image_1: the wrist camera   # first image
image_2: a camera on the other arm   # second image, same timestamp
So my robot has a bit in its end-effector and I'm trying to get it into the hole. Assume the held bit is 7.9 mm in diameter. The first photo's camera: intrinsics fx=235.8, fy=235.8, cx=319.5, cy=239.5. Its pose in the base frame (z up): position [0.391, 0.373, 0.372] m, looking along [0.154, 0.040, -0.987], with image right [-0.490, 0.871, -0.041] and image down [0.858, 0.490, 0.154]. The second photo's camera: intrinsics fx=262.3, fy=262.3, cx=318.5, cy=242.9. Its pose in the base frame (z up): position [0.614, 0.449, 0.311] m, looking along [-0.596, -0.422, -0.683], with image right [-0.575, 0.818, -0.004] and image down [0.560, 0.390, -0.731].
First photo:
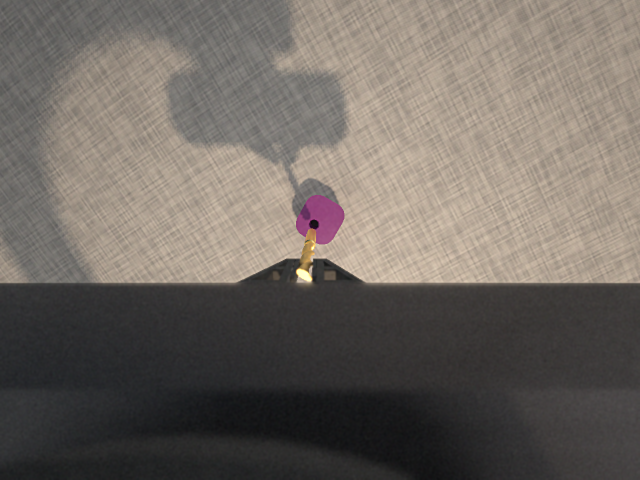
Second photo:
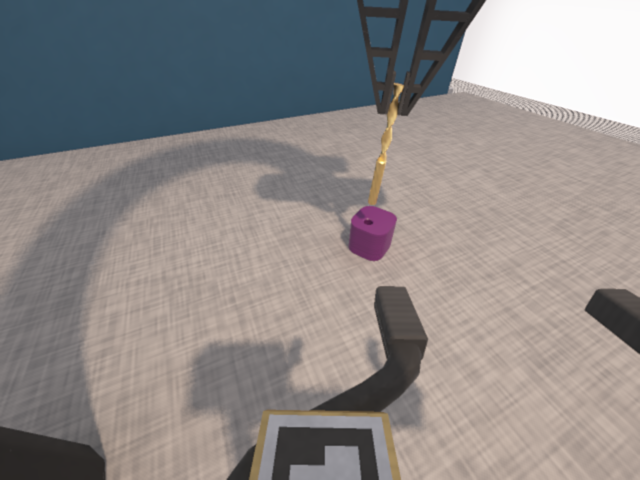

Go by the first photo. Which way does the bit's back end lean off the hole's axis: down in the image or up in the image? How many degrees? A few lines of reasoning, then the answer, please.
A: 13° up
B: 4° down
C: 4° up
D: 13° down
Leading end at (311, 232)
50 mm back along its center line: (309, 247)
If it were straight, that would be at (305, 242)
The difference has a component of 5.4 px down in the image
At about 1.52 px/mm, that's 5.4 / 1.52 = 3.6 mm
Its back end leans asin(3.6 / 50) = 4° that way, so its leading end points up in the image
=> B
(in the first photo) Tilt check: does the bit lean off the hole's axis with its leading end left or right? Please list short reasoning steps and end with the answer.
Leading end at (311, 232)
50 mm back along its center line: (309, 247)
If it were straight, that would be at (305, 242)
The difference has a component of 3.2 px right
At about 1.54 px/mm, that's 3.2 / 1.54 = 2.1 mm
Its back end leans asin(2.1 / 50) = 2° that way, so its leading end points left
=> left
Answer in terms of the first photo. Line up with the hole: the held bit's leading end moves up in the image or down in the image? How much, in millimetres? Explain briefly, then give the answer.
Leading end at (311, 232), hole at (313, 224)
Gap along the axis ≈ 25.7 mm
Pushed straight in, it lands at (313, 229)
Its miss has a component of 5.1 px down in the image
Scale that way ≈ 1.04 px/mm
Offset = 5.1 / 1.04 = 4.9 mm
=> 4.9 mm up
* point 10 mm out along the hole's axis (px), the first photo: (313, 225)
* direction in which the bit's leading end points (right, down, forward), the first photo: [0.00, -0.22, 0.97]
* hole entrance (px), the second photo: (368, 221)
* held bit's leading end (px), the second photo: (371, 203)
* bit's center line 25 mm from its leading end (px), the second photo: (377, 180)
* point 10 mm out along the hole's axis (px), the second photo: (369, 213)
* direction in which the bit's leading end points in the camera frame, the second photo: [-0.03, 0.68, 0.74]
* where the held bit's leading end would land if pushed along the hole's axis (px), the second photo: (368, 224)
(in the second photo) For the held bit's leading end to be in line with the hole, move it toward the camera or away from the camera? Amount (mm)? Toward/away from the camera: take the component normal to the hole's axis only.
4.9 mm away
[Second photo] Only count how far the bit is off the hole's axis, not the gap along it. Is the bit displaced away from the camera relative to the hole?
No
